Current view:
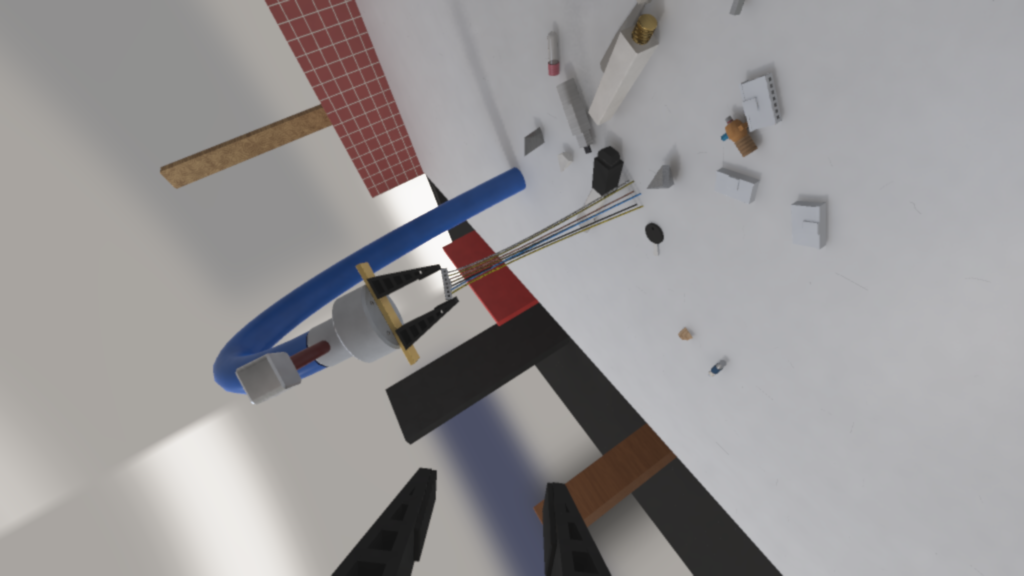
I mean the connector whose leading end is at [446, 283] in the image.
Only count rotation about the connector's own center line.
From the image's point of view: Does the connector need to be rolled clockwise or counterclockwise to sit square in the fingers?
Counterclockwise
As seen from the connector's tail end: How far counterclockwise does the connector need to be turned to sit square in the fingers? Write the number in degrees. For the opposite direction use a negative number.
-18
